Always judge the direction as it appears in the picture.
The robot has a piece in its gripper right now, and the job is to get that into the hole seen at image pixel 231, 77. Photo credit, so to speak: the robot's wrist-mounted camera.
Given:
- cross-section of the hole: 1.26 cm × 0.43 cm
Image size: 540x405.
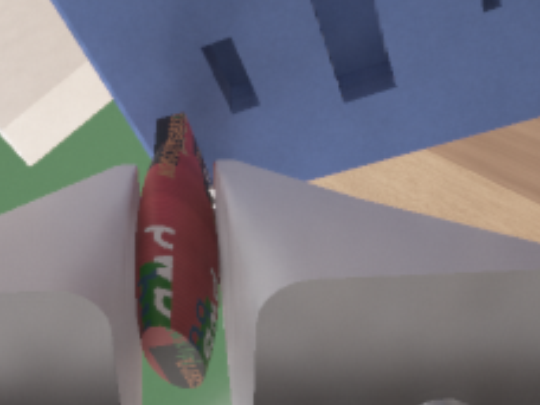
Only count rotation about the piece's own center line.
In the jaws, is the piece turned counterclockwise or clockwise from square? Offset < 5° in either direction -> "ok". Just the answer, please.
Counterclockwise

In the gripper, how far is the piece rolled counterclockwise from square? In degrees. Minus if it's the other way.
16.6
